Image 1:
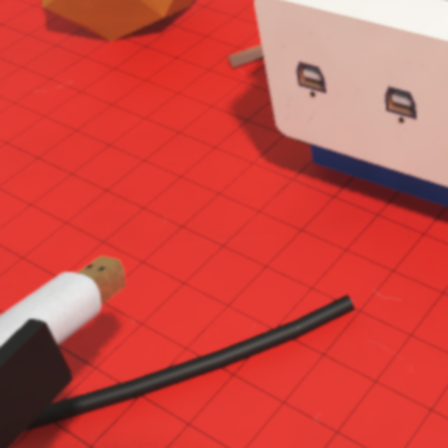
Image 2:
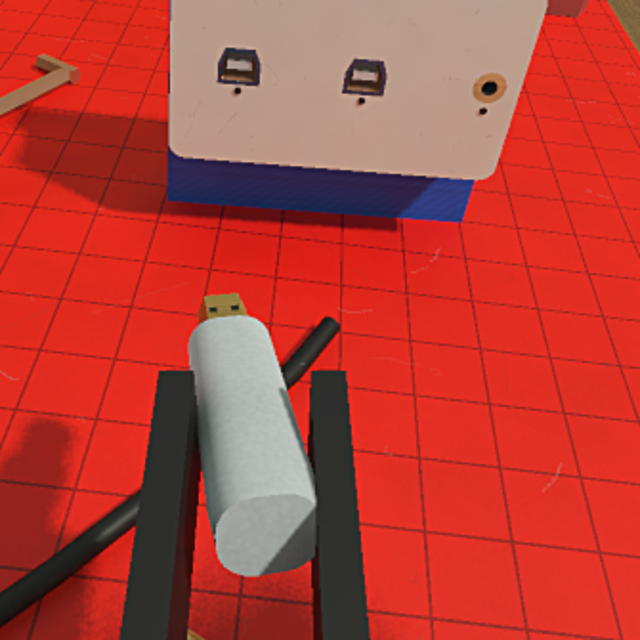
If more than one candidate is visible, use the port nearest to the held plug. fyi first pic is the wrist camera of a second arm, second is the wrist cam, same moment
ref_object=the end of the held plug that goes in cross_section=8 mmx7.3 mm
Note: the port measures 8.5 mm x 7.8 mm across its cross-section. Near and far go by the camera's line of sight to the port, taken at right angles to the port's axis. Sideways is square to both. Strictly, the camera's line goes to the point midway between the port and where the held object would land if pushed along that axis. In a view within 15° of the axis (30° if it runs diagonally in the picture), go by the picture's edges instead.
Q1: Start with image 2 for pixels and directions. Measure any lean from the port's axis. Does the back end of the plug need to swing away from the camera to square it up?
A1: Yes
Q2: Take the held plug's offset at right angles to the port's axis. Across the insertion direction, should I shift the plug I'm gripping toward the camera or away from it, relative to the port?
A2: I should shift it away from the camera.
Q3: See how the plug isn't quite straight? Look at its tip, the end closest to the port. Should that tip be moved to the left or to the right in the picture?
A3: Right
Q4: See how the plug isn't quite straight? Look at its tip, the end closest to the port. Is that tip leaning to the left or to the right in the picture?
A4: Left
